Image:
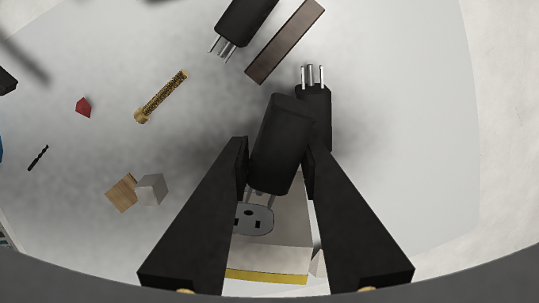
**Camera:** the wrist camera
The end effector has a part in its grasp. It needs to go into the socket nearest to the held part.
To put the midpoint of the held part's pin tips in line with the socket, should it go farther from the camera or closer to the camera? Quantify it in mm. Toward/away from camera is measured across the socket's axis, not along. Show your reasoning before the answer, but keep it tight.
Leading end at (258, 199), socket at (247, 218)
Gap along the axis ≈ 14.7 mm
Pushed straight in, it lands at (256, 220)
Its miss has a component of 1.2 px closer to the camera
Scale that way ≈ 0.96 px/mm
Offset = 1.2 / 0.96 = 1.2 mm
So: farther, 1.2 mm

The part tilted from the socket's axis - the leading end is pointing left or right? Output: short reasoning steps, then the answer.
Leading end at (258, 199)
50 mm back along its center line: (287, 119)
If it were straight, that would be at (265, 114)
The difference has a component of 22.8 px right
At about 1.96 px/mm, that's 22.8 / 1.96 = 11.6 mm
Its rear end leans asin(11.6 / 50) = 13° that way, so its leading end points left
So: left
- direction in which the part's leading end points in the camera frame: [-0.31, 0.93, 0.19]
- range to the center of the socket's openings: 18.1 cm
